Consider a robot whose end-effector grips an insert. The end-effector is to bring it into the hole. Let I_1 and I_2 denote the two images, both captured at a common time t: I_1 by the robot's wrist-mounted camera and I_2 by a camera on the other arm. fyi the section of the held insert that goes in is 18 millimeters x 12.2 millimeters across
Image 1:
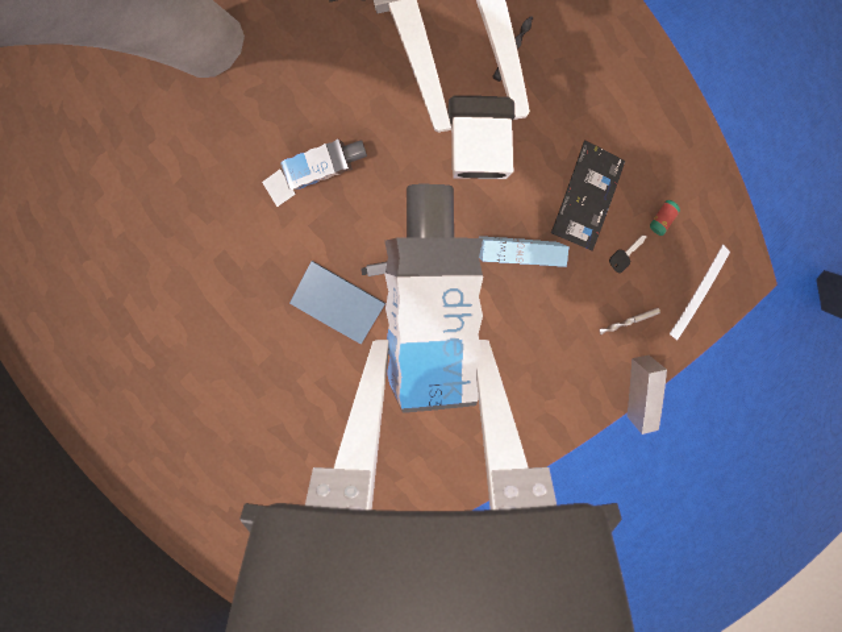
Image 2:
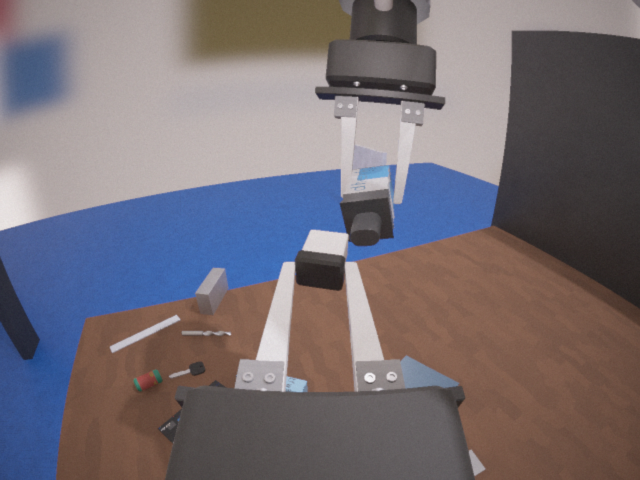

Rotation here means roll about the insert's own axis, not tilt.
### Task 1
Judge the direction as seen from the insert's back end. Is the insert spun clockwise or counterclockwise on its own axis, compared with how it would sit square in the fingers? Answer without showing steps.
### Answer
clockwise
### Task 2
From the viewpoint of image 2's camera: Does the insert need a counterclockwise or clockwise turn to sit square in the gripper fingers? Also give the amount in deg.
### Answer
14.2° clockwise
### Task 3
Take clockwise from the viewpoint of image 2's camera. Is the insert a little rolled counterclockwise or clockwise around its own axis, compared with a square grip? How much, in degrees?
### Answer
14.2° counterclockwise
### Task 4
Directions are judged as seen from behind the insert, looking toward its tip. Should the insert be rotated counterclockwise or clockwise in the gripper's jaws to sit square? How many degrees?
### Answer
14.2° counterclockwise
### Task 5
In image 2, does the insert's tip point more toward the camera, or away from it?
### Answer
toward
